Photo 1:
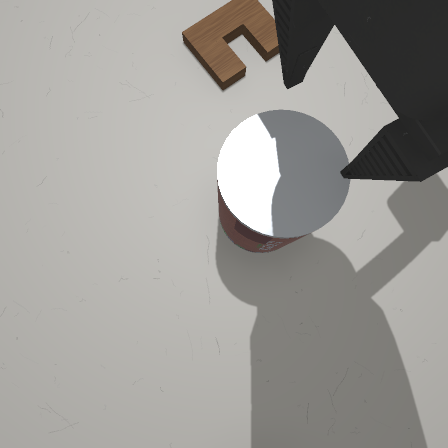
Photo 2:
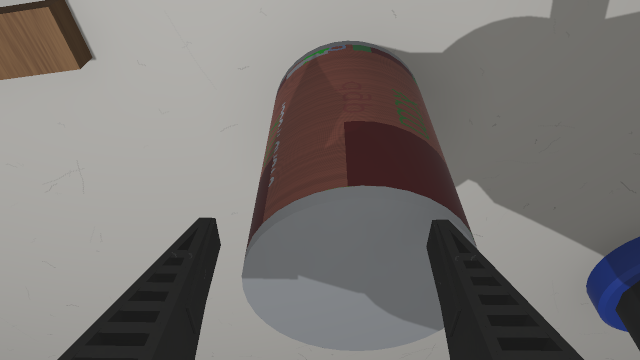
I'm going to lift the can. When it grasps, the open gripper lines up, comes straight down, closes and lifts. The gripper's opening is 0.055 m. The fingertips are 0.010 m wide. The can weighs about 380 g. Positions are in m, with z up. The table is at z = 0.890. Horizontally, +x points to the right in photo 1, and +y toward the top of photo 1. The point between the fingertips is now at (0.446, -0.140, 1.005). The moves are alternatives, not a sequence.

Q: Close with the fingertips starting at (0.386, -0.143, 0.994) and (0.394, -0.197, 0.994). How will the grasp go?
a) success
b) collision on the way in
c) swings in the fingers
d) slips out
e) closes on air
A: d

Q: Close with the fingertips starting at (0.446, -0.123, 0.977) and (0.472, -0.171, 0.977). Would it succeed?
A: No

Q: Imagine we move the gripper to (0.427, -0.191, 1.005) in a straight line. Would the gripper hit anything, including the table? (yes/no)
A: no
